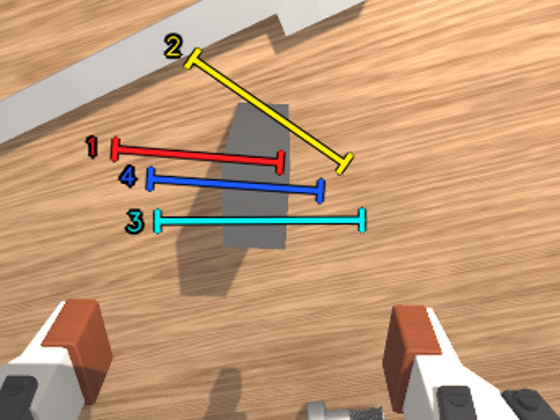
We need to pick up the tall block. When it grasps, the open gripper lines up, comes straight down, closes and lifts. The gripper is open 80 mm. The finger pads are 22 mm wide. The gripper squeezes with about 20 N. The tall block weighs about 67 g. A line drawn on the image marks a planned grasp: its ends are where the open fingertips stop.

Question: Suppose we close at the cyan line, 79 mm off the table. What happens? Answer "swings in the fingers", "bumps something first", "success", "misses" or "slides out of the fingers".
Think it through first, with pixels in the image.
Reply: Open fingertips: [157, 221] and [362, 220]
Way in: clear.
Between the pads: nothing. They close 7 mm short of it.
Answer: misses
